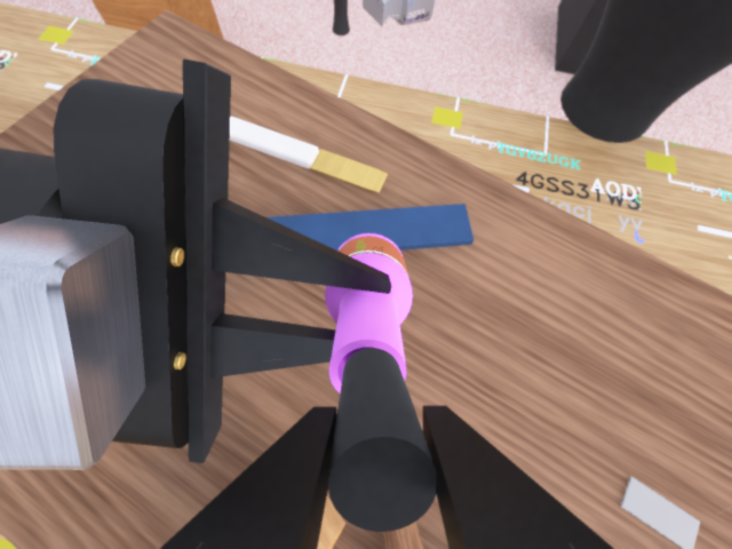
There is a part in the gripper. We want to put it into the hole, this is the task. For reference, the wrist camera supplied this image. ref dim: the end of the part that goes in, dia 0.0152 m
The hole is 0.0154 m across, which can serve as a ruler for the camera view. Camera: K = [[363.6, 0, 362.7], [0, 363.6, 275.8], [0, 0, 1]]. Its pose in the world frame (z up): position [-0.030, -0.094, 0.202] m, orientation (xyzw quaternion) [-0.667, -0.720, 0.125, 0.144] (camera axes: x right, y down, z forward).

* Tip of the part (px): (371, 374)
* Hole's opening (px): (367, 372)
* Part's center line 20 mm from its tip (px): (376, 424)
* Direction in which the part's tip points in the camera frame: [-0.02, -0.20, 0.98]

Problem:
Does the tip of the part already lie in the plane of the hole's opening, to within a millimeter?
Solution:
No
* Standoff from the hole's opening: 5.0 mm
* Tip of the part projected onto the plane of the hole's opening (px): (371, 362)

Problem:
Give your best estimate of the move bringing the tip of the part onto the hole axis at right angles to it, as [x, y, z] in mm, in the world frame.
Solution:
[2.3, -0.8, -2.1]

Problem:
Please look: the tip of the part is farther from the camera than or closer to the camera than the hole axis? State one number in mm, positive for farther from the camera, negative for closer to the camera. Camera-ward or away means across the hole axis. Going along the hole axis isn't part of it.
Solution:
-3.0

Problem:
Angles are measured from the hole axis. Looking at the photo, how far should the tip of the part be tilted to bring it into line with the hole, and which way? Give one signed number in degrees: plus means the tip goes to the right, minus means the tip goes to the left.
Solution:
2°

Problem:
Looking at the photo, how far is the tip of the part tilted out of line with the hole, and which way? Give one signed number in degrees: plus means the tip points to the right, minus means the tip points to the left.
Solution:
-2°

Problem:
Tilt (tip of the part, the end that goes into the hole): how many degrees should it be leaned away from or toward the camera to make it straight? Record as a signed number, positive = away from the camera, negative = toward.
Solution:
-10°

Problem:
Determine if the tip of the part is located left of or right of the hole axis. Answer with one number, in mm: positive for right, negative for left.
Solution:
1.0

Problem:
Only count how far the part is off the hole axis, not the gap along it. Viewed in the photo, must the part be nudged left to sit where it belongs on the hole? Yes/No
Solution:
Yes

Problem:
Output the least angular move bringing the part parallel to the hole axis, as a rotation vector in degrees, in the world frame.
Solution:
[1, 10, -1]

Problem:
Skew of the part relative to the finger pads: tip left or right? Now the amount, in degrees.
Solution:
3° left
